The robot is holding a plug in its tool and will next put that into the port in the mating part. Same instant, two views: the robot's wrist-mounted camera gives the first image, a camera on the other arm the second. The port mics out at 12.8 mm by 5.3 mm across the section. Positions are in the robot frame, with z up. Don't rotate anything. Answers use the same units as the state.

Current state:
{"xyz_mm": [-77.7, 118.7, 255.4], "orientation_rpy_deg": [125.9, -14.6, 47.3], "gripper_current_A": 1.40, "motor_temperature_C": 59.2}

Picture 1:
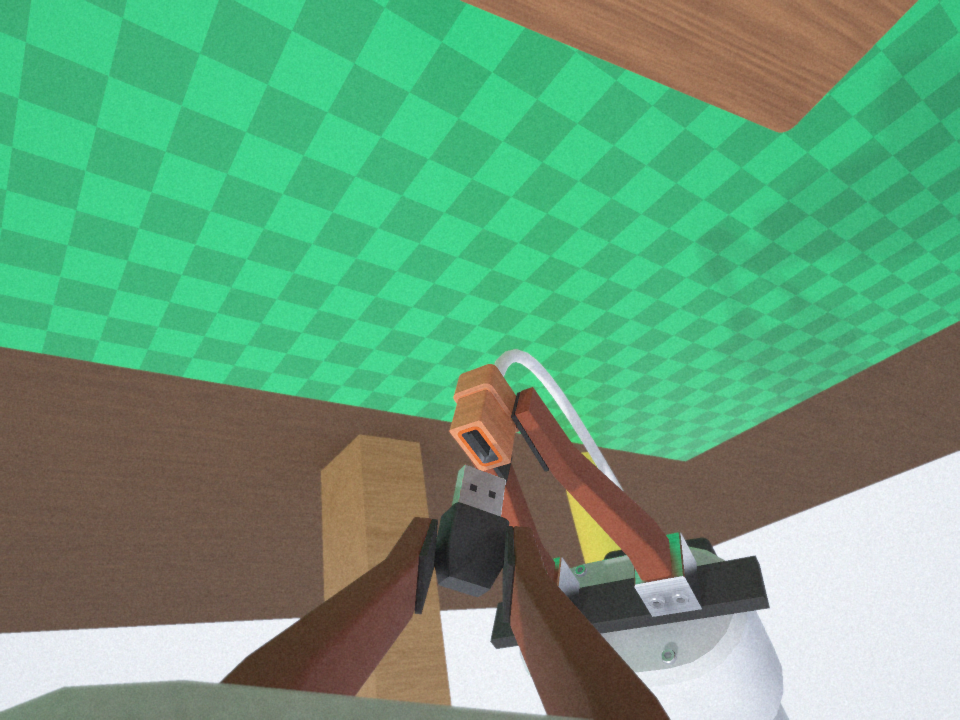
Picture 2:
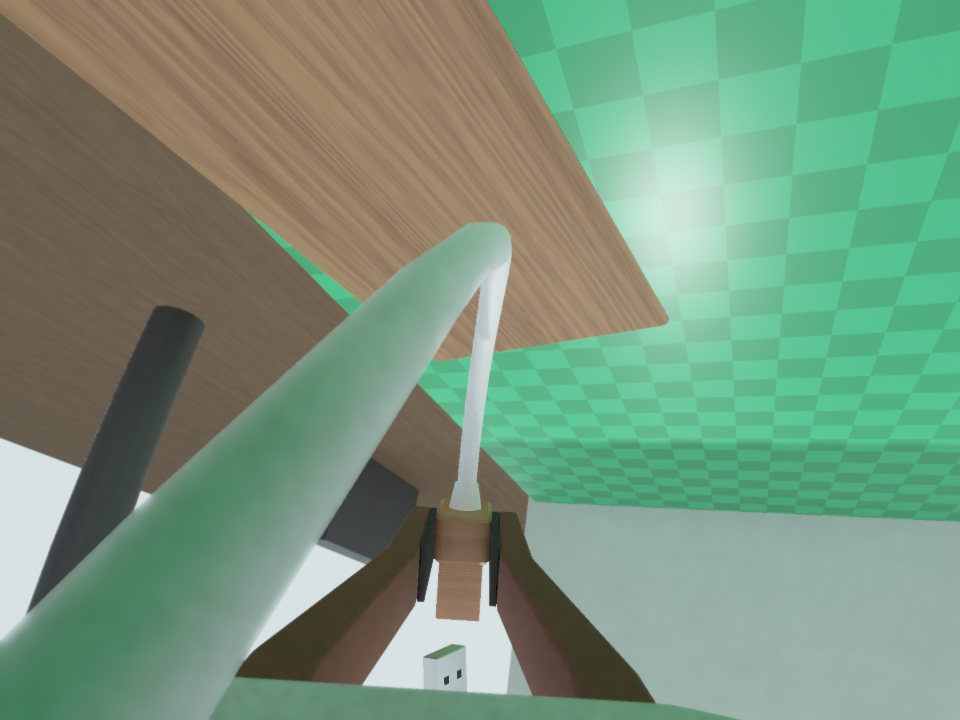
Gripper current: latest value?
1.40 A
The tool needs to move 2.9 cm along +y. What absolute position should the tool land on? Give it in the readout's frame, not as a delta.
[-77.7, 147.7, 255.4]
